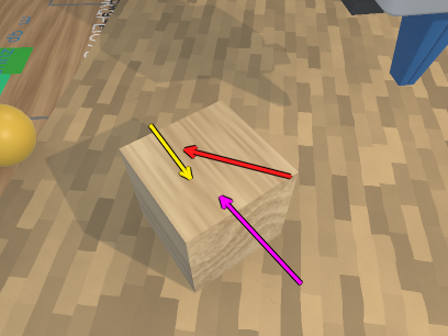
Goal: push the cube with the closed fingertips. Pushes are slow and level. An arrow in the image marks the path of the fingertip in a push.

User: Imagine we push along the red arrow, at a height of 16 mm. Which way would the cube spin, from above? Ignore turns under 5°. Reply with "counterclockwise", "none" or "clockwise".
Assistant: counterclockwise
